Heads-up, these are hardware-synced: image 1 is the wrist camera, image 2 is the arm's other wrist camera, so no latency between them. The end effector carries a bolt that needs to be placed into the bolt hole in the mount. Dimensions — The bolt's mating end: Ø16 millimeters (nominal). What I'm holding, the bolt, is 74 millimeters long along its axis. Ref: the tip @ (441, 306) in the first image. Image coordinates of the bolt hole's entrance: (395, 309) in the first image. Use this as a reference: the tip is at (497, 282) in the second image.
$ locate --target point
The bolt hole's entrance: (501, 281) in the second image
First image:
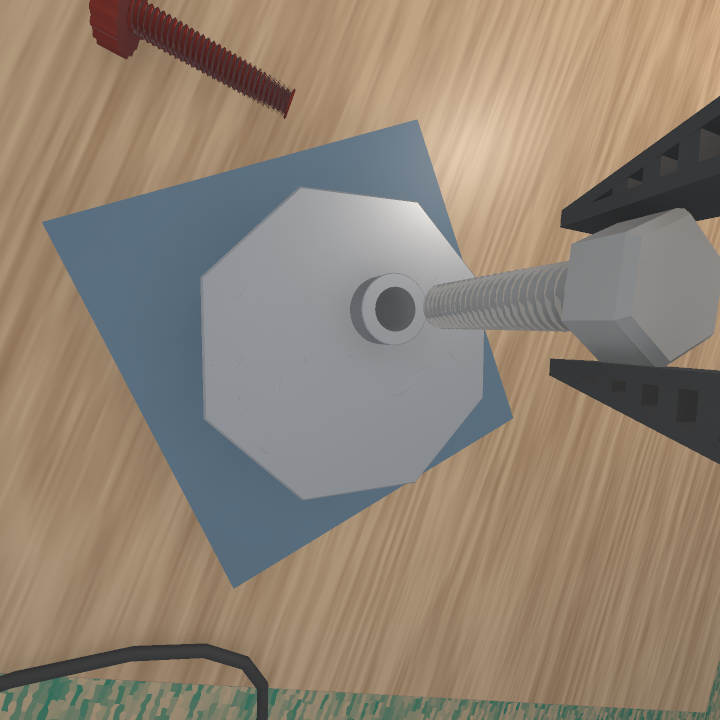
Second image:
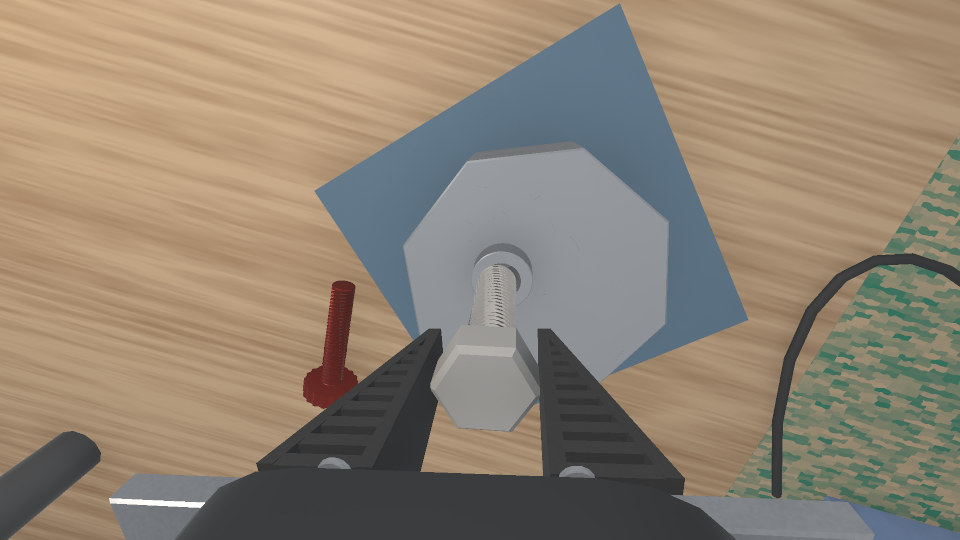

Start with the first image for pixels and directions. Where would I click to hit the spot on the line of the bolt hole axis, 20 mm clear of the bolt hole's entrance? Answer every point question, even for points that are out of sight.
(421, 306)
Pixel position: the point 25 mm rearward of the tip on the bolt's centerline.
(489, 302)
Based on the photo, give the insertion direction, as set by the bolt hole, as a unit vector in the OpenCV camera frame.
[-0.35, -0.06, 0.94]
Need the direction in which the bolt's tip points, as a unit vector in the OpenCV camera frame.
[-0.34, -0.06, 0.94]
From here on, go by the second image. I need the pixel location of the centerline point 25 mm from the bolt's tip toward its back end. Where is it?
(494, 309)
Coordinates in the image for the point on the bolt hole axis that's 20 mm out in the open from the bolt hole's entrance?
(499, 299)
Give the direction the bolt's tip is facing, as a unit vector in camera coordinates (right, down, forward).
[0.09, -0.35, 0.93]
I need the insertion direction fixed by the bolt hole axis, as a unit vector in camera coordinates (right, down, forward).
[0.09, -0.34, 0.93]
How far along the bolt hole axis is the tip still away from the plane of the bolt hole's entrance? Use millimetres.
20.5 mm
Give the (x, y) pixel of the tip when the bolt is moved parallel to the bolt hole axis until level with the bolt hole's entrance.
(499, 265)
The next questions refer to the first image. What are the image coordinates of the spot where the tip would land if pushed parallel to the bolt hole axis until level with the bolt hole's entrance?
(413, 309)
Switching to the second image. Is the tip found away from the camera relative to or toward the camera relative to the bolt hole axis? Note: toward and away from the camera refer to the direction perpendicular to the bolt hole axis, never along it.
toward
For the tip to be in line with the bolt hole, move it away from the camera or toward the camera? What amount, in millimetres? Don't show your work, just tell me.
away, 7.4 mm
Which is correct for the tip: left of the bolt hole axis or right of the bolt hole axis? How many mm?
left, 1.8 mm
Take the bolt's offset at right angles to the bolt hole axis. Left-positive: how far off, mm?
1.8 mm
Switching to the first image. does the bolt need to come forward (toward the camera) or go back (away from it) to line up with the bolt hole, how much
forward, 7.6 mm
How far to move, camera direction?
7.6 mm toward the camera.
